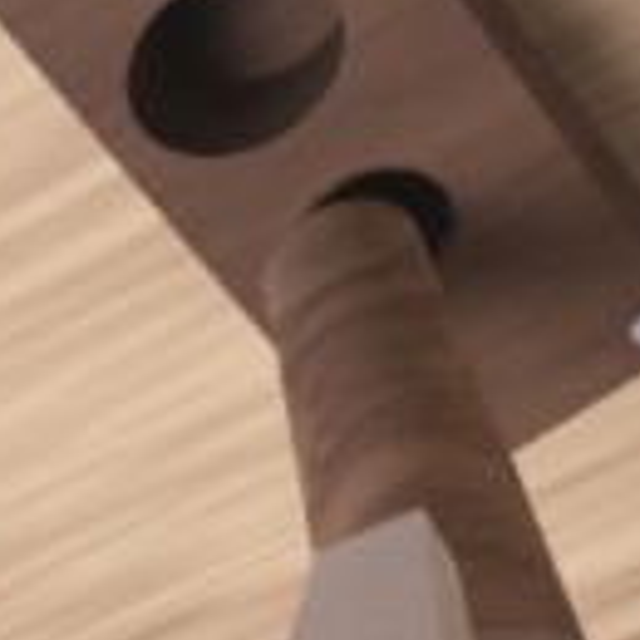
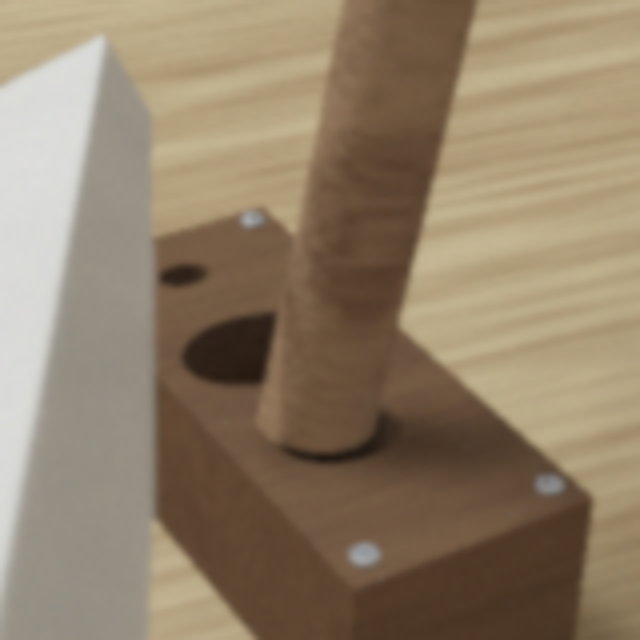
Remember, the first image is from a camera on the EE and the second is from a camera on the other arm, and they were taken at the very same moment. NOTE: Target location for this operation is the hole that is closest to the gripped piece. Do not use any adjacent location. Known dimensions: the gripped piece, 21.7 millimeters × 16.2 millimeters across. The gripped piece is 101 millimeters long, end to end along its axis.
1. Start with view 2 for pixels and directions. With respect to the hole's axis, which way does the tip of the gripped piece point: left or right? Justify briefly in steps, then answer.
Tip at [316, 423]
50 mm back along its center line: [371, 176]
If it were straight, that would be at [324, 175]
The difference has a component of 46.5 px right
At about 6.14 px/mm, that's 46.5 / 6.14 = 7.6 mm
Its rear end leans asin(7.6 / 50) = 9° that way, so its tip points left
So: Left
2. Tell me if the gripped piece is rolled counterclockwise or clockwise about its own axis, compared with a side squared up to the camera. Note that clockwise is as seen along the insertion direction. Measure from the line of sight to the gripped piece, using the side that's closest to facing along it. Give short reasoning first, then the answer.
Across its tip, its midline runs from [260, 429] to [370, 418]
Square to the camera, that would run from [257, 410] to [375, 436]
So it's rolled about 30° counterclockwise
So: Counterclockwise
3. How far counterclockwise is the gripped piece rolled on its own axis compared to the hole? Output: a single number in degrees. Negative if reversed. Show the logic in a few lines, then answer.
Across its tip, its midline runs from [260, 429] to [370, 418]
Matched to the hole, that would run from [264, 434] to [366, 413]
So it's rolled about 9° clockwise
So: -9
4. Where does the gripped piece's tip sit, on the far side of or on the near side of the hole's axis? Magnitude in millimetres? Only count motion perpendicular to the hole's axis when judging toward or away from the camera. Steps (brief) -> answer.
View 2: tip at [316, 423], hole at [340, 430]
View 1: tip at [342, 263], hole at [374, 236]
Let g be the gap along the axis, d the offset away from view 2's camera, and s the offset to the right in view 2
s ≈ -4.3 mm
In view 2 it looks 0.9 mm out along the axis: 0.8 g + 0.59 d = 0.9
In view 1 it looks 3.8 mm out along the axis: 0.39 g - 0.91 d - 0.12 s = 3.8
Solving: g = 2.9 mm, d = -2.4 mm
So: Near side, 2.4 mm
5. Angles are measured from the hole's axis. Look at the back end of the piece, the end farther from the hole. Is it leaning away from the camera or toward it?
Away
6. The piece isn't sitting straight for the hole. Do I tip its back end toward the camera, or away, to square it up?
Toward
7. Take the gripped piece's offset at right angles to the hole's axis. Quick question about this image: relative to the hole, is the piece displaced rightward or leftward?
It's displaced leftward.
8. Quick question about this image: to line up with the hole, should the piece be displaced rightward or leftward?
It should be displaced rightward.
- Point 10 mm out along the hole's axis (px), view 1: [372, 267]
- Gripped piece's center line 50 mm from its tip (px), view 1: [392, 436]
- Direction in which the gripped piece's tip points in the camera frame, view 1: [-0.12, -0.45, 0.88]
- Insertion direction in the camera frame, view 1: [0.03, -0.49, 0.87]
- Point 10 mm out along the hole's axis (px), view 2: [342, 384]
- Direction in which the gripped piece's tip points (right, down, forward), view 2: [-0.17, 0.82, 0.54]
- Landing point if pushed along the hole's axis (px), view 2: [316, 436]
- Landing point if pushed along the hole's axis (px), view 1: [343, 254]
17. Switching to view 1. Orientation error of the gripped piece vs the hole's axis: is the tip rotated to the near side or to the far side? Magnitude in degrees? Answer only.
Far side, 3 degrees
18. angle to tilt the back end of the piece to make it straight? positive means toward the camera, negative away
-3°
